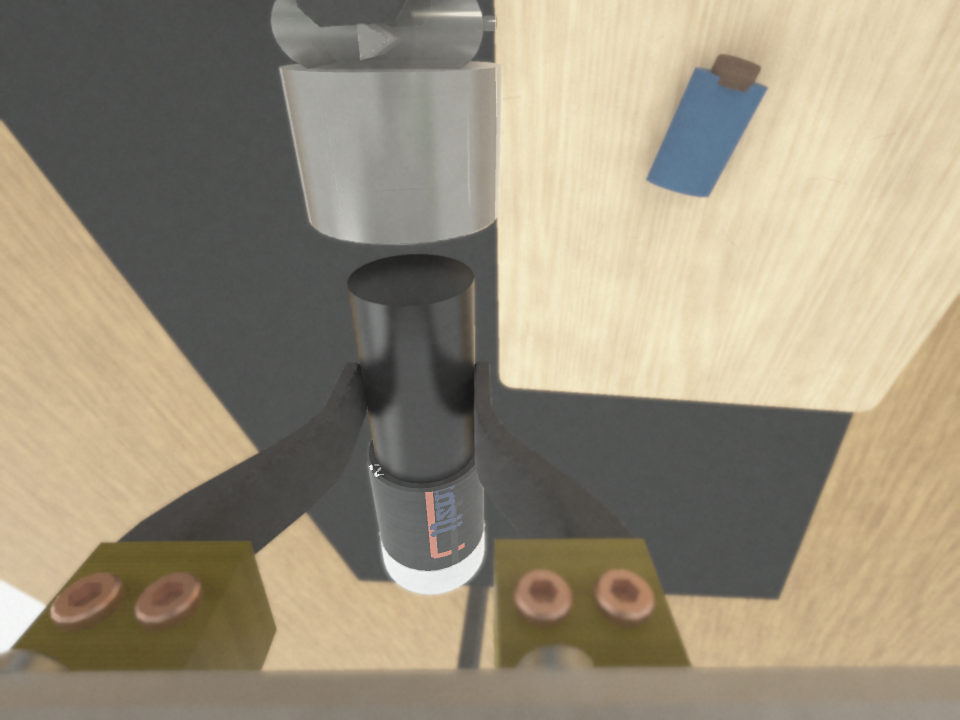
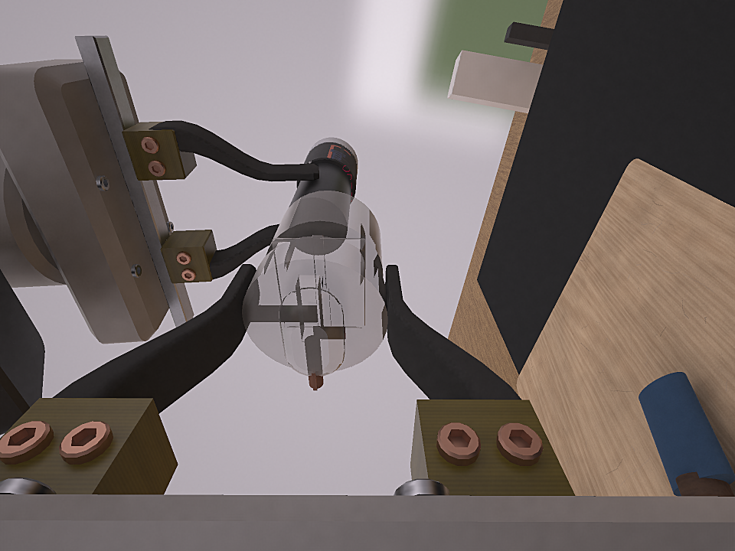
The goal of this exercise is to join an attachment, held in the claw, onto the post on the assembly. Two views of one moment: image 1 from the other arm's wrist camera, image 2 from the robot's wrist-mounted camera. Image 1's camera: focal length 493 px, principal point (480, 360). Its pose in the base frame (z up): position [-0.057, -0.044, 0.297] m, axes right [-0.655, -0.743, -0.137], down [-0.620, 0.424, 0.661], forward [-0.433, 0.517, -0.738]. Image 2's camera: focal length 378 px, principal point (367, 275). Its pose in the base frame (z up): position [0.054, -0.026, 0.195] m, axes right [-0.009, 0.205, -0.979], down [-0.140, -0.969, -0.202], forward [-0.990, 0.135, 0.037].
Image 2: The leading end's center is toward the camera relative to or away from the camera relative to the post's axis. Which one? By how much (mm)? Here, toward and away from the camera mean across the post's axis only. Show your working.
Image 2: leading end at (330, 238), post at (315, 227)
Image 1: leading end at (406, 212), post at (411, 277)
Let g be the gap along the axis, d the offset away from image 2's camera, and s the offset to the right in image 2
s ≈ 5.8 mm
In image 2 it looks 2.2 mm out along the axis: 0.45 g + 0.89 d - 0.04 s = 2.2
In image 1 it looks 11.7 mm out along the axis: 0.91 g - 0.16 d + 0.37 s = 11.7
Solving: g = 10.1 mm, d = -2.4 mm
Final answer: Toward, 2.4 mm
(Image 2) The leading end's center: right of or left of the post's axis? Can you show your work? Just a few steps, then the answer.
Leading end at (330, 238), post at (315, 227)
Gap along the axis ≈ 10.0 mm
Pushed straight on, it lands at (332, 225)
Its miss has a component of 16.2 px right
Scale that way ≈ 2.8 px/mm
Offset = 16.2 / 2.8 = 5.8 mm
Final answer: Right
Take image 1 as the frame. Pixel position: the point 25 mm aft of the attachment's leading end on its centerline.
(392, 49)
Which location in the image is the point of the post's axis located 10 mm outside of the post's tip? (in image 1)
(406, 223)
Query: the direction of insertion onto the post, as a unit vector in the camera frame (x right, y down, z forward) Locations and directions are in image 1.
[0.00, 0.83, 0.55]
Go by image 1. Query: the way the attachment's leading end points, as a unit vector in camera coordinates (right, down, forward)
[0.00, 0.83, 0.55]
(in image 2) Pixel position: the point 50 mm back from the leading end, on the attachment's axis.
(312, 340)
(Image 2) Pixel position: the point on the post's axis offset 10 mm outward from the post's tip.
(312, 240)
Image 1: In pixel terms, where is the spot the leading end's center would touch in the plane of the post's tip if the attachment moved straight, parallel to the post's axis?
(410, 264)
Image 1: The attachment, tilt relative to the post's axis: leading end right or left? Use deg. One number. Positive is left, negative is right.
0
